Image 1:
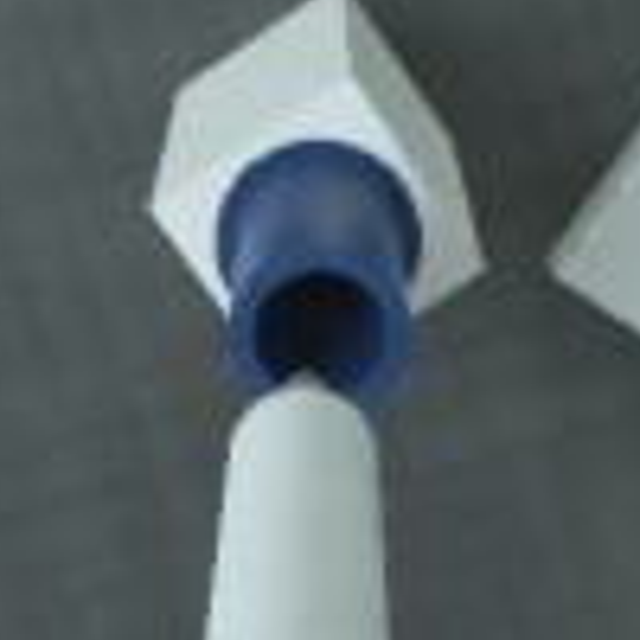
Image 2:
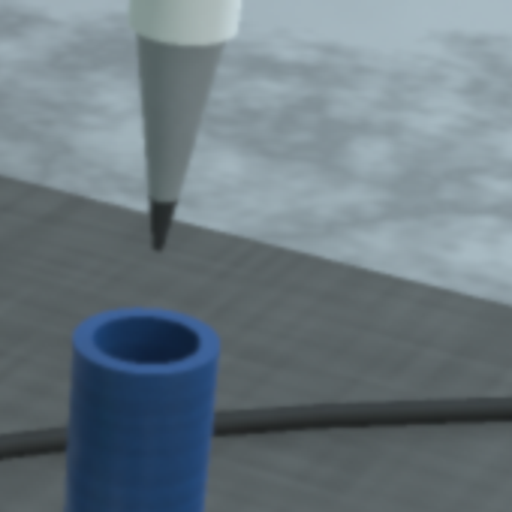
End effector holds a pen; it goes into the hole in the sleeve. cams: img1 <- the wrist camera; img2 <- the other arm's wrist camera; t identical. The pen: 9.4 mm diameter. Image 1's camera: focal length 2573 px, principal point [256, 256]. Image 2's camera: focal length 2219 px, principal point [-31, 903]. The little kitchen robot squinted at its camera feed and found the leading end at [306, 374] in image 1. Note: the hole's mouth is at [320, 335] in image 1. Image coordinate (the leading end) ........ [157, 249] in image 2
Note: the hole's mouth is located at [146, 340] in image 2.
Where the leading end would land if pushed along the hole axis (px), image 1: [305, 340]
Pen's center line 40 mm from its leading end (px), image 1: [300, 565]
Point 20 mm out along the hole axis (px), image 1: [322, 420]
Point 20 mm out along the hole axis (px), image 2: [162, 127]
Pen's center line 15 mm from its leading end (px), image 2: [175, 85]

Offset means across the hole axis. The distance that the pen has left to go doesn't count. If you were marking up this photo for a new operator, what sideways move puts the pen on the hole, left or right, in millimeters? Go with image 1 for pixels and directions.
Right, 1 mm

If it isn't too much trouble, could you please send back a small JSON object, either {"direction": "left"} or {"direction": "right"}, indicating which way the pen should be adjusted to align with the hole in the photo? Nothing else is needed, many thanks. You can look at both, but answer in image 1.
{"direction": "right"}
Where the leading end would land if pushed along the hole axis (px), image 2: [151, 335]

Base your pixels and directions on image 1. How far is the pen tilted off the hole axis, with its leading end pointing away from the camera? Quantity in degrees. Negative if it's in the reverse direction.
+2.0

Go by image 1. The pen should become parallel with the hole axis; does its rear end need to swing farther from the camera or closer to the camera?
Farther

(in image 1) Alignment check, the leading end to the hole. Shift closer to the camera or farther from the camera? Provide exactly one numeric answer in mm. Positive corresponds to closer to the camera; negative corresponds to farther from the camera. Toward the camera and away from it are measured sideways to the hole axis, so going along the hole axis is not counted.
0
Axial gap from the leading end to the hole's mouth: 8 mm

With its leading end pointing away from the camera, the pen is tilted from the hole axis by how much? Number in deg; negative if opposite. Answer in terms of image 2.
+0.9
